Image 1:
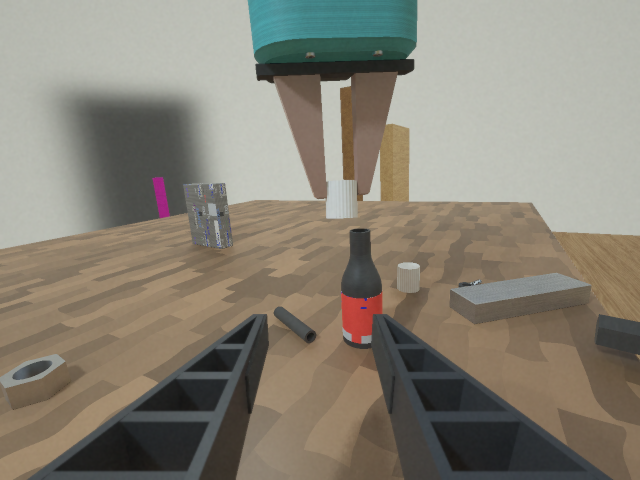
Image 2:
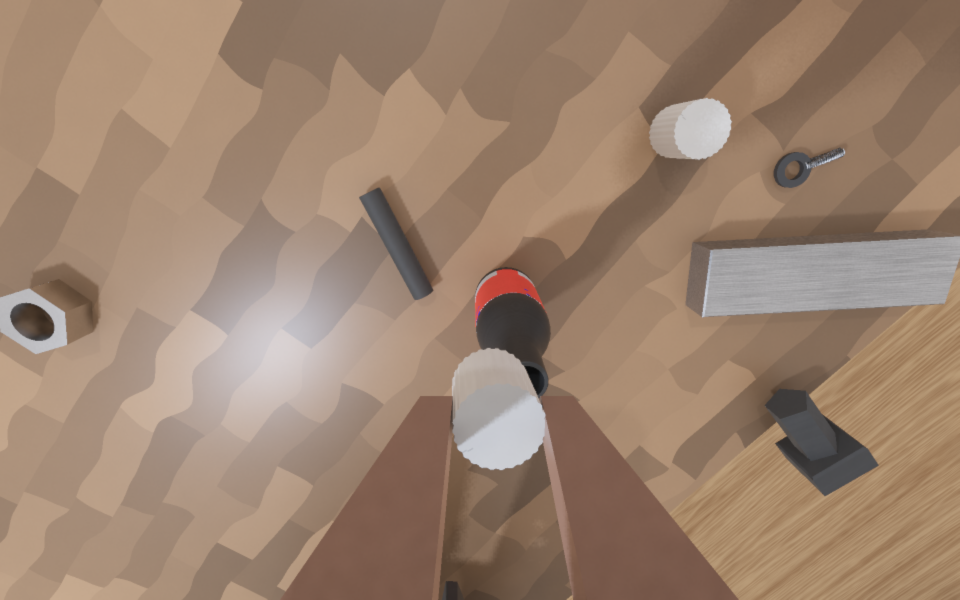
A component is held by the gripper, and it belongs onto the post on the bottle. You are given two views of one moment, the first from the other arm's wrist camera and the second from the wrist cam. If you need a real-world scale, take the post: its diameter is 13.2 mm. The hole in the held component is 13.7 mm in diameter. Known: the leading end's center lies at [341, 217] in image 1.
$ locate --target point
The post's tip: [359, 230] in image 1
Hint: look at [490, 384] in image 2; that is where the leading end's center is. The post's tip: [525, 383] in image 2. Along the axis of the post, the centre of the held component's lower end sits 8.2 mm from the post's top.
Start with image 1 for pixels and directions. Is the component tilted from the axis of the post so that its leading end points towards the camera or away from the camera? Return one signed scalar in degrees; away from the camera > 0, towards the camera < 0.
-7
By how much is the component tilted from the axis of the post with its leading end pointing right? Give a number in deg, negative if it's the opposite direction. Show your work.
Leading end at [341, 217]
20 mm back along its center line: [341, 185]
If it were straight, that would be at [340, 185]
The difference has a component of 0.4 px right
At about 1.63 px/mm, that's 0.4 / 1.63 = 0.2 mm
Its rear end leans asin(0.2 / 20) = 1° that way, so its leading end points left
So: -1
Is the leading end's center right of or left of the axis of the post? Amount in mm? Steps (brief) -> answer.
Leading end at [341, 217], post at [359, 230]
Gap along the axis ≈ 8.2 mm
Pushed straight on, it lands at [342, 230]
Its miss has a component of 17.5 px left
Scale that way ≈ 1.6 px/mm
Offset = 17.5 / 1.6 = 10.9 mm
So: left, 10.9 mm
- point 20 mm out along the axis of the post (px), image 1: [359, 198]
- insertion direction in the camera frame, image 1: [0.06, 0.97, 0.24]
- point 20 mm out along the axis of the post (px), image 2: [535, 426]
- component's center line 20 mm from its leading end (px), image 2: [498, 422]
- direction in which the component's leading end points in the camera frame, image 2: [-0.06, -0.21, 0.98]
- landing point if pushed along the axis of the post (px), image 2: [489, 369]
